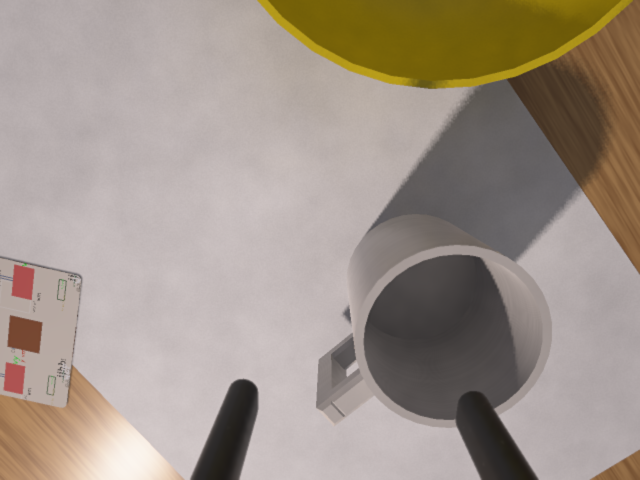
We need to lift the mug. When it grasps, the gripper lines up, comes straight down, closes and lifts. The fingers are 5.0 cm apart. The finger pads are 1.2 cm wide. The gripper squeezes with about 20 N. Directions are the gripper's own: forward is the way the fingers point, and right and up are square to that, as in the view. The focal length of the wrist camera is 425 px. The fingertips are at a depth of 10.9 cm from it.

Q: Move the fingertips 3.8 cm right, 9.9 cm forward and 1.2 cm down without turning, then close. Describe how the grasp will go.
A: A finger hits the mug on the way in.
